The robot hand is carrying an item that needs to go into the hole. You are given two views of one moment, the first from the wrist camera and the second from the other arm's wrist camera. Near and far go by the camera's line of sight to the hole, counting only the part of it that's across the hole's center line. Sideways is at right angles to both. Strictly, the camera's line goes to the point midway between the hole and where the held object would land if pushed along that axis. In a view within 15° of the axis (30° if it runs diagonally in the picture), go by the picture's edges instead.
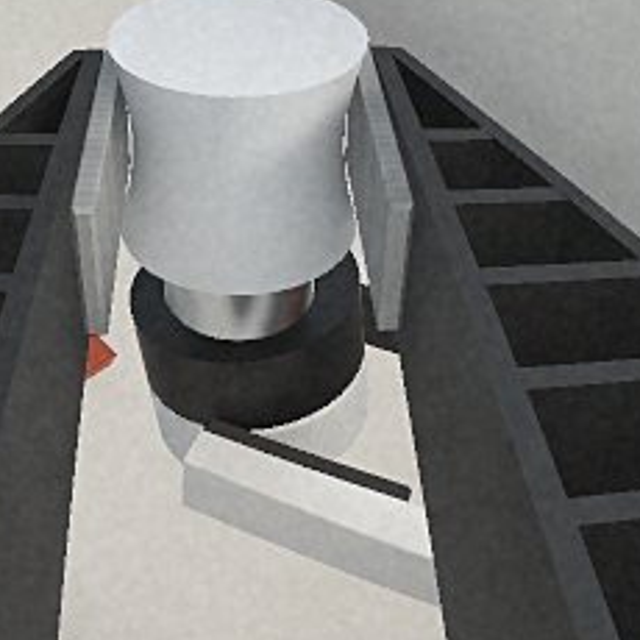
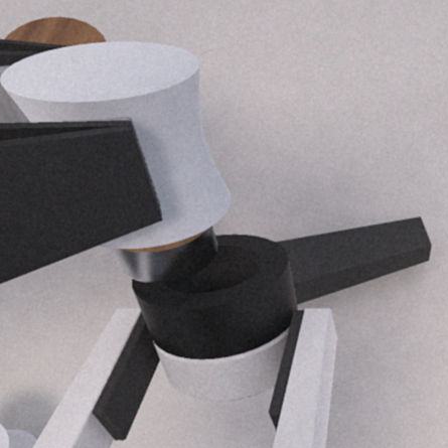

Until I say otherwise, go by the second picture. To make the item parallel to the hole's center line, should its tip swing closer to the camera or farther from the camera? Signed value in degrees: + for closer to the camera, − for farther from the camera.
7
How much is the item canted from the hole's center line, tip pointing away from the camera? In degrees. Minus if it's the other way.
7
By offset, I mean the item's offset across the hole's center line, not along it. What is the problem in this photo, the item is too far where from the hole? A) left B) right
A
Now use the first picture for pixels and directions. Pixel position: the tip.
(239, 293)
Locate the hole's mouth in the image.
(243, 283)
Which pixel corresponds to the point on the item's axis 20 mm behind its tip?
(238, 154)
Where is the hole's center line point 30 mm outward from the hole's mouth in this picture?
(212, 80)
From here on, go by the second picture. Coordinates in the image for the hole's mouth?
(212, 267)
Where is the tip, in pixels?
(169, 256)
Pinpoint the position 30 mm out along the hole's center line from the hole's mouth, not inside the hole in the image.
(169, 115)
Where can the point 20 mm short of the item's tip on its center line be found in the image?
(136, 159)
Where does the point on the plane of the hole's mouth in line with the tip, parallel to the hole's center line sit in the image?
(175, 274)
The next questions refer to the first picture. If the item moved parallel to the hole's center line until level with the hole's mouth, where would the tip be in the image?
(243, 318)
